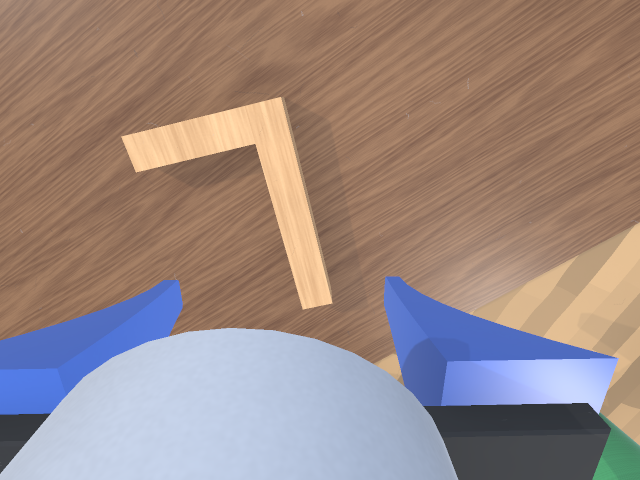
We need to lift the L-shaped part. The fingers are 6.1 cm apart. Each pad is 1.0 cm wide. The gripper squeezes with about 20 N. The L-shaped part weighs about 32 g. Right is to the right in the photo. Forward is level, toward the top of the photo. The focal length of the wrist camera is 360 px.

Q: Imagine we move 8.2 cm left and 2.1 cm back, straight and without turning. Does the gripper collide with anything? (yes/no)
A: no

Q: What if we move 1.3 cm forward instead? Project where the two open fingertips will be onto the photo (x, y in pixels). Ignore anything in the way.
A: (174, 254) and (387, 251)

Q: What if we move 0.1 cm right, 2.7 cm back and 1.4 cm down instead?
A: (206, 339) and (374, 336)

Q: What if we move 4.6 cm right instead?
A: (334, 291) and (535, 288)
